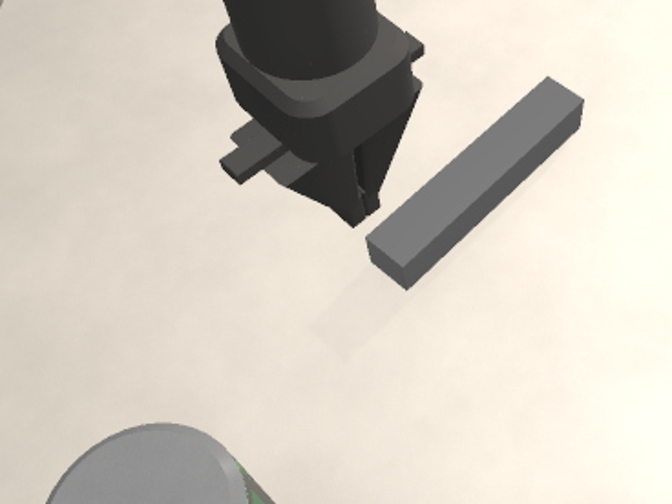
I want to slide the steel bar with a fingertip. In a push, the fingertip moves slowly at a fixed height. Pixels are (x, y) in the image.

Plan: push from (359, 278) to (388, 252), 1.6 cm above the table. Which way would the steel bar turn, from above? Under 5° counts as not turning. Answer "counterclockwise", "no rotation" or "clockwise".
no rotation
